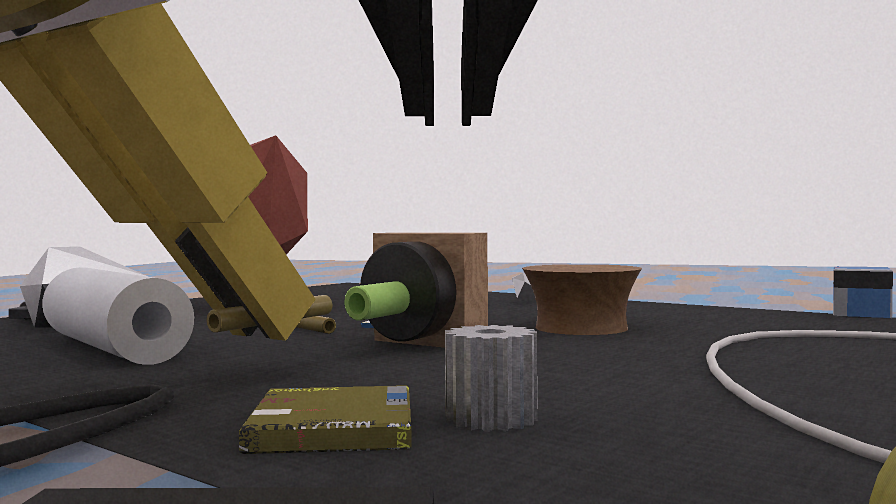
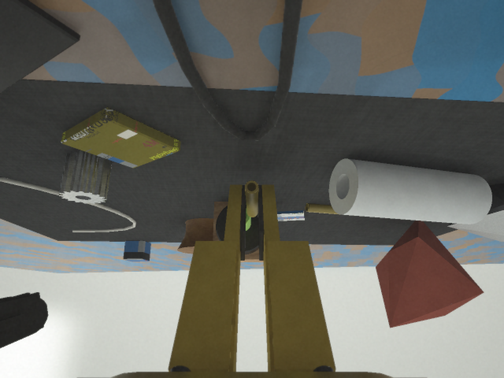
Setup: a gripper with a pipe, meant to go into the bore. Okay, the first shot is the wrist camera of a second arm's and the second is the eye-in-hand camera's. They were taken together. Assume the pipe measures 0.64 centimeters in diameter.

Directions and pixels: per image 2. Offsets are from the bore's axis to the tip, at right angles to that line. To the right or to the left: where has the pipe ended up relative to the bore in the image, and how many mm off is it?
To the right, 6.8 mm
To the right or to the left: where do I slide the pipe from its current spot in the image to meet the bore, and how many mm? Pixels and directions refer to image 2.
To the left, 6.8 mm
